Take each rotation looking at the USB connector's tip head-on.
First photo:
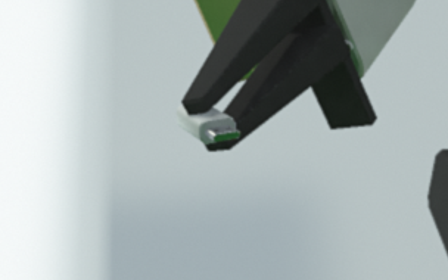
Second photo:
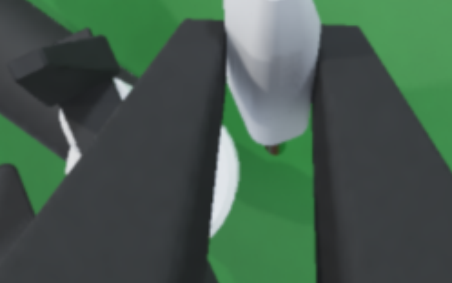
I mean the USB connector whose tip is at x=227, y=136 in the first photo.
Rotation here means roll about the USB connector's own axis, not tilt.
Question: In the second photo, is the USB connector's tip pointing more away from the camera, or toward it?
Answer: away
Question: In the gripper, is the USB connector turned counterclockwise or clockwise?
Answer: clockwise
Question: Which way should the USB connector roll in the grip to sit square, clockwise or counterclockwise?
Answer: counterclockwise
